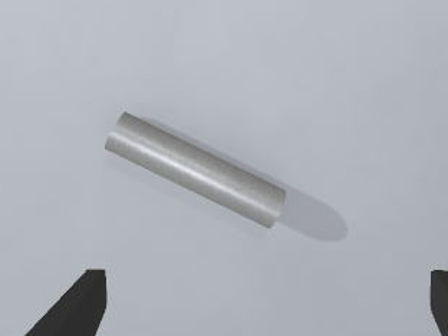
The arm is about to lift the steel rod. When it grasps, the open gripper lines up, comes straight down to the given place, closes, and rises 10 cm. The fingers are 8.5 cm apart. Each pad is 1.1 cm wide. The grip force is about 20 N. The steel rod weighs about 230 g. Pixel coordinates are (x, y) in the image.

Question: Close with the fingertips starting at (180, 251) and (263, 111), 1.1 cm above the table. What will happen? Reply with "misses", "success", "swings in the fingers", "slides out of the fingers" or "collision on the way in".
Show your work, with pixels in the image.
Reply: Way in: clear.
The fingers overlap it by 0.9 cm from their tips.
Width at the pads: 2.0 cm
Once gripped, the pads press on it about 5° from head-on.
Weight: about 230 g
Center of mass: (196, 169), 1.4 cm horizontally from the middle of where it's gripped
The pads can hold that.
Answer: success
